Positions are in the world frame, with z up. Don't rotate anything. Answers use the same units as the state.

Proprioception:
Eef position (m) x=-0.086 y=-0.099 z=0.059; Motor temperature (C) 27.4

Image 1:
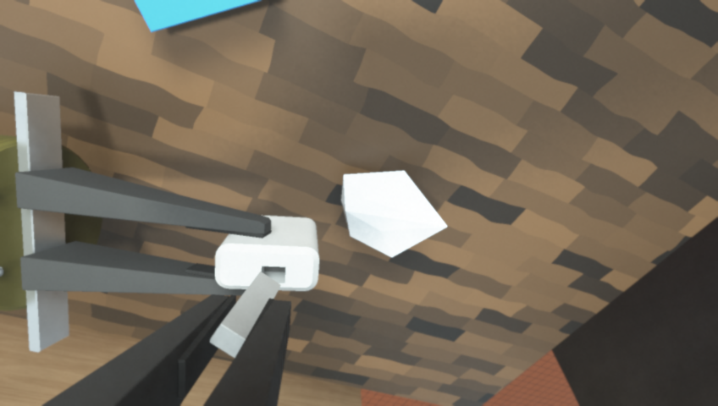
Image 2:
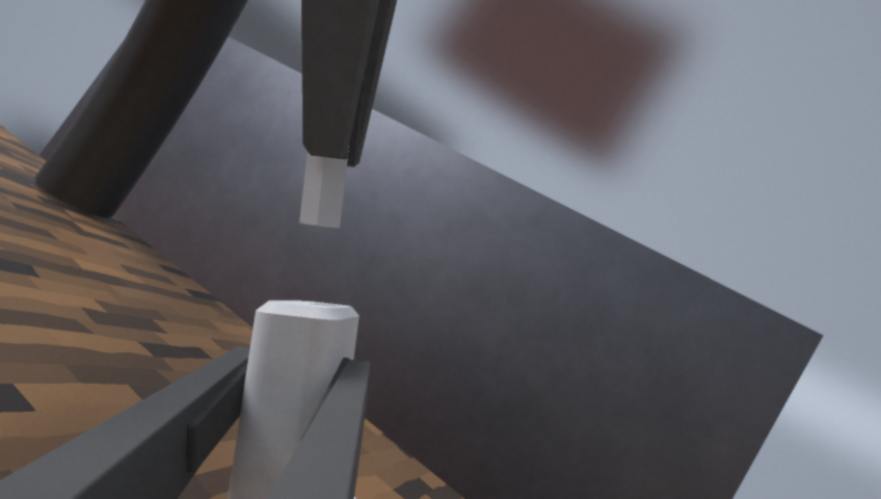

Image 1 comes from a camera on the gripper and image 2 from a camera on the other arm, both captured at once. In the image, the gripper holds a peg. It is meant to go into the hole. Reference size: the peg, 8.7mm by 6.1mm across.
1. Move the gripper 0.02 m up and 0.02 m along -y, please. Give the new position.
x=-0.086 y=-0.119 z=0.079
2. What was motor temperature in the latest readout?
27.4 C
